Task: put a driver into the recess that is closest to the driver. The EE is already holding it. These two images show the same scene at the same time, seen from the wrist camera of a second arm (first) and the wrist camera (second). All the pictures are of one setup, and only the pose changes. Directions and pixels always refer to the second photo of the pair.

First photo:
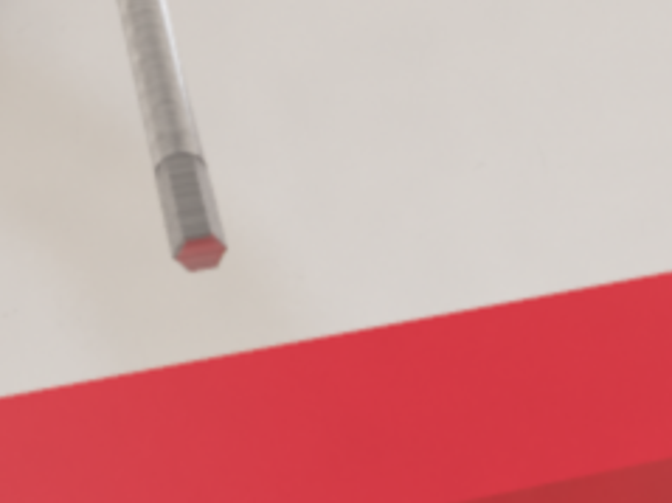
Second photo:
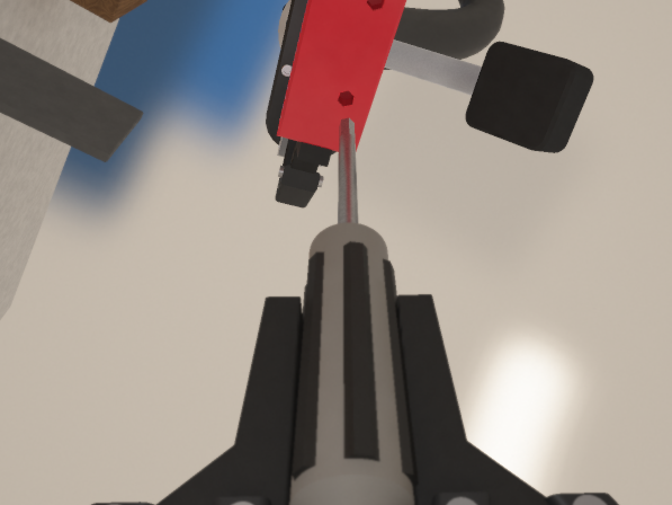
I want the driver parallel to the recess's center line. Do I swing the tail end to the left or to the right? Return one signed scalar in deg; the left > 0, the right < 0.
-0.1
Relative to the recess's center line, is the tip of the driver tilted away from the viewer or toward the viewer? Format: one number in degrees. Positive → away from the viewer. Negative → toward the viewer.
-0.1
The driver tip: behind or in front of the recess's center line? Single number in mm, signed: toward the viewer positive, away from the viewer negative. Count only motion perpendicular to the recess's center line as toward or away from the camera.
0.0
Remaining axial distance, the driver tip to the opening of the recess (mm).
17.6 mm

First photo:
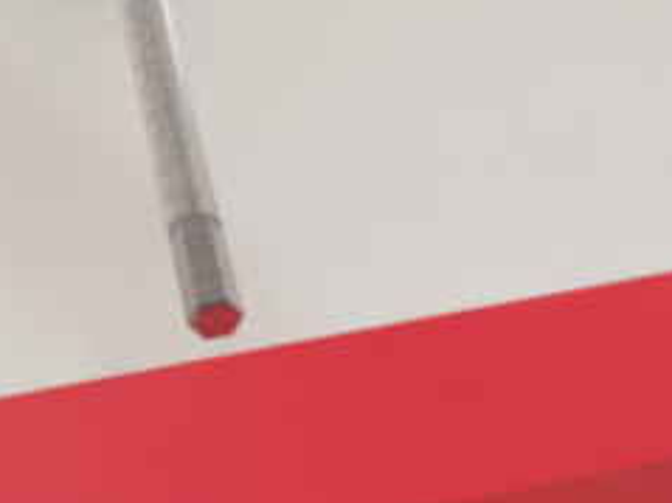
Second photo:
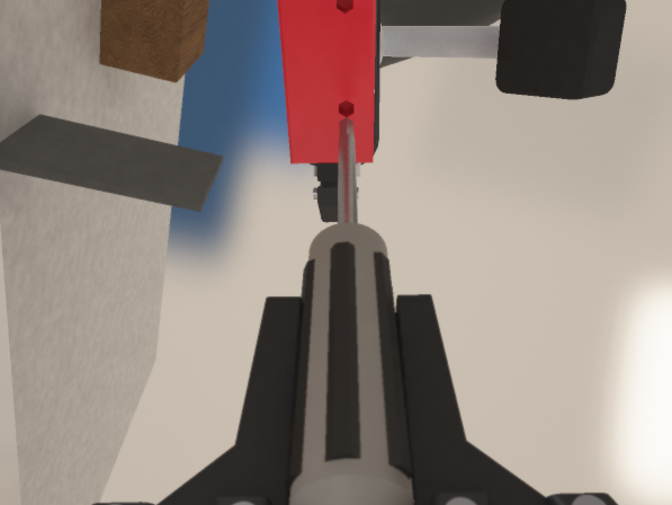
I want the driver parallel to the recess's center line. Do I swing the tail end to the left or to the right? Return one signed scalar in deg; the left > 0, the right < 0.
0.0
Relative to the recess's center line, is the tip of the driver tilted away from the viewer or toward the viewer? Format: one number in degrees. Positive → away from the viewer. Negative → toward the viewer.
0.0
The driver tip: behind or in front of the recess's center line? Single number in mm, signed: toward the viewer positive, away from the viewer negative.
0.0
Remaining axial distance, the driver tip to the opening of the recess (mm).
10.2 mm

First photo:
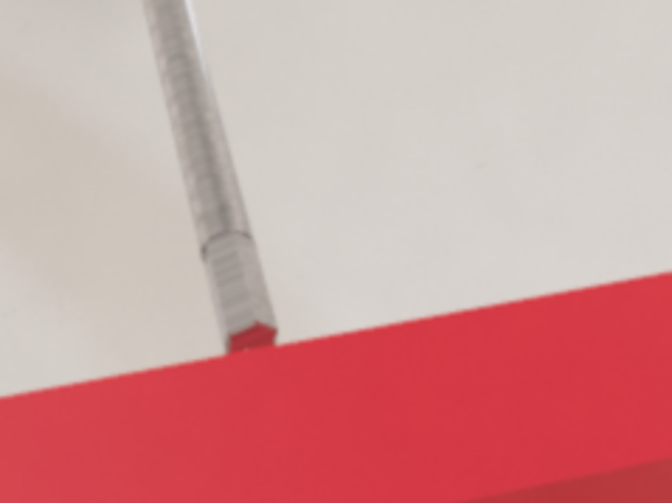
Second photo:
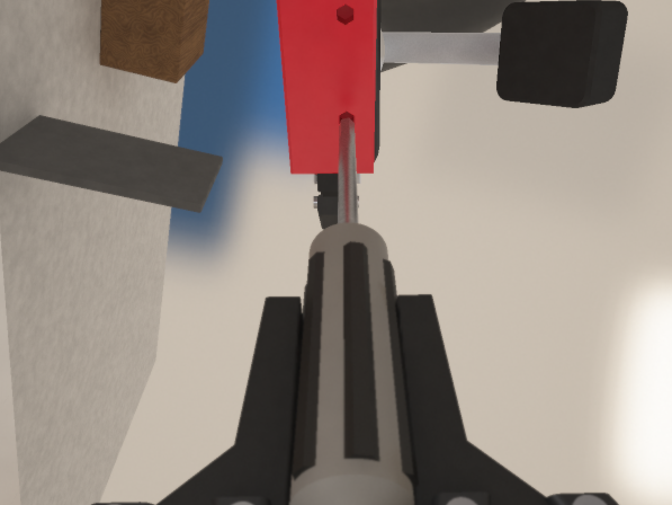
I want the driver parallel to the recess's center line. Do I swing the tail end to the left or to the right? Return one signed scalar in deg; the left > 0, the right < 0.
0.0
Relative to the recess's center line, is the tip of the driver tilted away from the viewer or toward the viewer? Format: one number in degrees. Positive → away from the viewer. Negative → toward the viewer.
0.0
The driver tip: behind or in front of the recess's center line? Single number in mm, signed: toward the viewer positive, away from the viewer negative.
2.1
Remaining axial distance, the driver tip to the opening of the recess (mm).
7.5 mm

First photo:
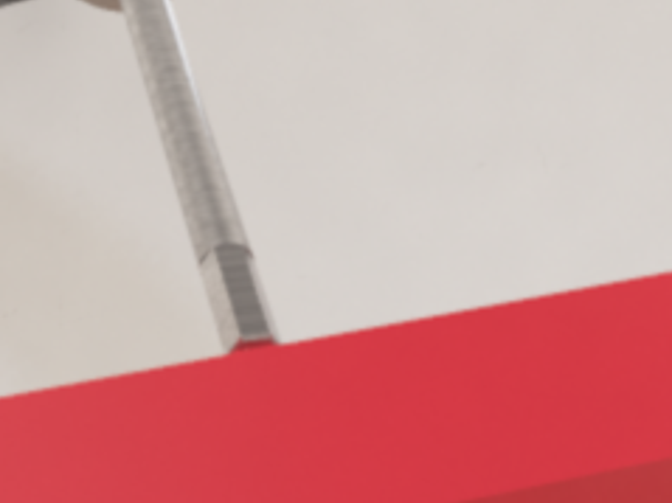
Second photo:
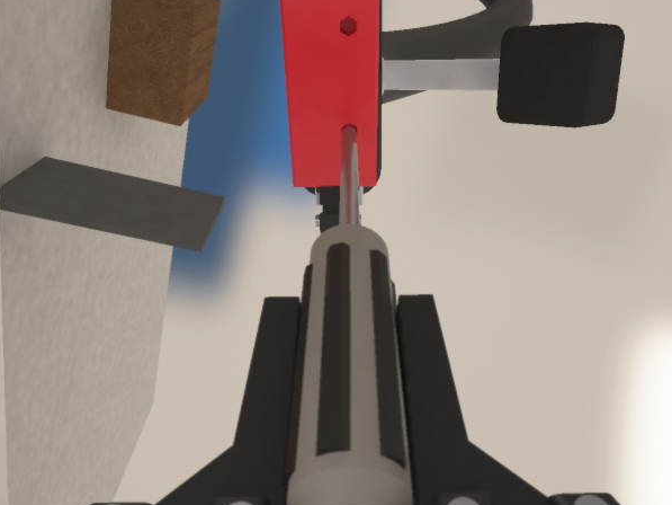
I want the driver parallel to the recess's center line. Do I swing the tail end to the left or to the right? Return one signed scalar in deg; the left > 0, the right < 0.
-0.5
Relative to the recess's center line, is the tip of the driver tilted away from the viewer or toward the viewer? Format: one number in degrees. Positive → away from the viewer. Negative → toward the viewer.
-2.3
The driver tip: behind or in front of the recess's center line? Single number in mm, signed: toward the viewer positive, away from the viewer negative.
2.2
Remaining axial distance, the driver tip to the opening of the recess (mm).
6.3 mm
